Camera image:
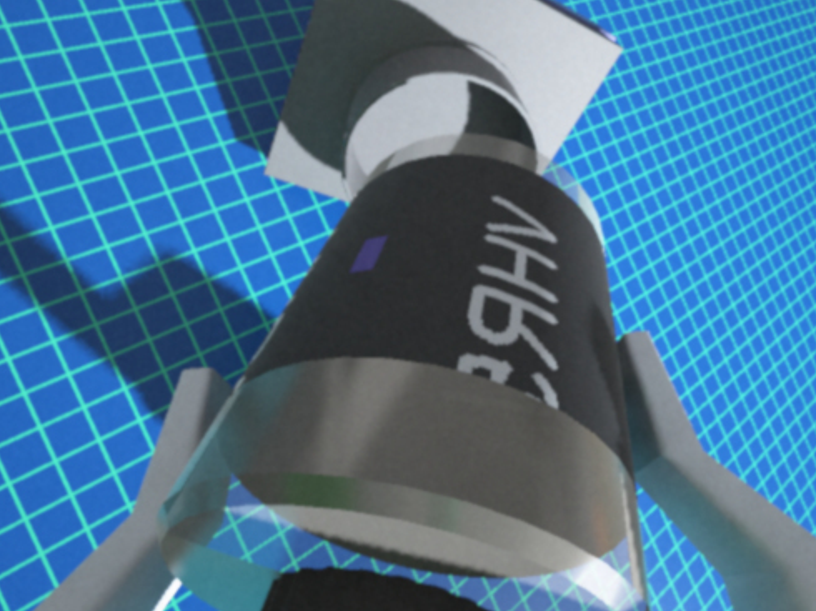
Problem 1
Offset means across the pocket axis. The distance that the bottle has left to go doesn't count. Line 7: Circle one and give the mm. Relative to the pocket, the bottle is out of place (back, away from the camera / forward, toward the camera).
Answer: Forward, toward the camera, 3.8 mm
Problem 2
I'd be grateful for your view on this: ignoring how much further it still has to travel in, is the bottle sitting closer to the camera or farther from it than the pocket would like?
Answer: closer
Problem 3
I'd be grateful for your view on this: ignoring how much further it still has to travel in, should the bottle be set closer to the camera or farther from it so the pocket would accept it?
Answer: farther
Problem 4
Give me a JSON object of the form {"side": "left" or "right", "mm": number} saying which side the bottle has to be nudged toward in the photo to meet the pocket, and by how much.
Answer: {"side": "left", "mm": 5.2}
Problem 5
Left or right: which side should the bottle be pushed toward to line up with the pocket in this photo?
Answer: left
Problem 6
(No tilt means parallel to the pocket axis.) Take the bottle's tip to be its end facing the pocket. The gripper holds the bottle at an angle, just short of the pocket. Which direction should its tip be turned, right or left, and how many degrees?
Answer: Left, 14.8 degrees
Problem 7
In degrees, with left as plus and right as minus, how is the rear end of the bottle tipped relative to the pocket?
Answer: +14.8°
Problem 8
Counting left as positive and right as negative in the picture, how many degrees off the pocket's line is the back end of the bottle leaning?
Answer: 14.8°
